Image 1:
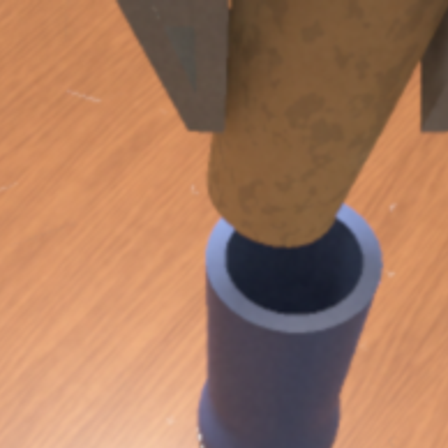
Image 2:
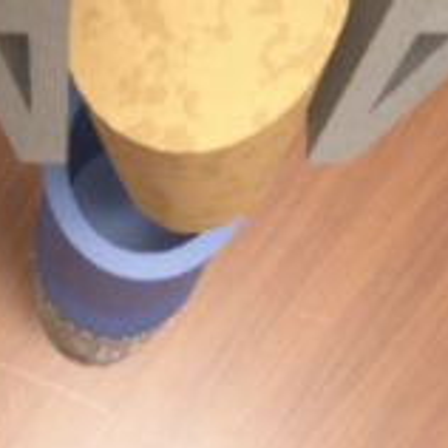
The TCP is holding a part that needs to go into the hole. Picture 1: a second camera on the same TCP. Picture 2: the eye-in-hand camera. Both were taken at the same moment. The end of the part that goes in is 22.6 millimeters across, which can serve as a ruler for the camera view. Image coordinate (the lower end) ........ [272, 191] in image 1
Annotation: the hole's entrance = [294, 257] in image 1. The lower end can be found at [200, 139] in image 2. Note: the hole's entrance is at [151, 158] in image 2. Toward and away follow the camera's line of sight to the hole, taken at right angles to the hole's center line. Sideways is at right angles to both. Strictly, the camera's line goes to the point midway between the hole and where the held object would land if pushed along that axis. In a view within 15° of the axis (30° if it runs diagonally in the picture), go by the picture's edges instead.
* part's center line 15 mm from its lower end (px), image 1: [304, 93]
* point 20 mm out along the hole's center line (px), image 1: [311, 147]
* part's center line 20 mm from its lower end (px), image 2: [200, 64]
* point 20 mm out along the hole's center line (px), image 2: [173, 99]
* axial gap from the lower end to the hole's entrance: 11.9 mm
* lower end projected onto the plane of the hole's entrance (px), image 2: [184, 170]
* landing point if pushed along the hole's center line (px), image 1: [266, 251]

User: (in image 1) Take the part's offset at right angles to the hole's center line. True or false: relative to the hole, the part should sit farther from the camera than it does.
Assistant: False

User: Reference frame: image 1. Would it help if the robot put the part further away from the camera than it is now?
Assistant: No

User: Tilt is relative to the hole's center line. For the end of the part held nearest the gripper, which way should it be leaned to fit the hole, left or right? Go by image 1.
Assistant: left

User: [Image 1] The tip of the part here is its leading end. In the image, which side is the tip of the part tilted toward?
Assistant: Left
